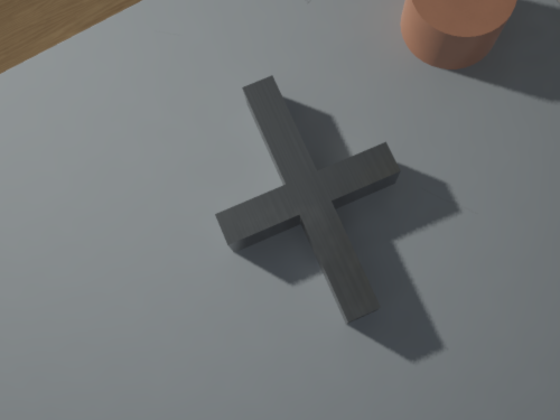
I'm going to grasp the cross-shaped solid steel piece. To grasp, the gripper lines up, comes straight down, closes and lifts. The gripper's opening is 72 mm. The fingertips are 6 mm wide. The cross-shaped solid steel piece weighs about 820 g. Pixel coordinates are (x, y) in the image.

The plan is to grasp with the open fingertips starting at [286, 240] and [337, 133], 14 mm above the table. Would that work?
Yes.
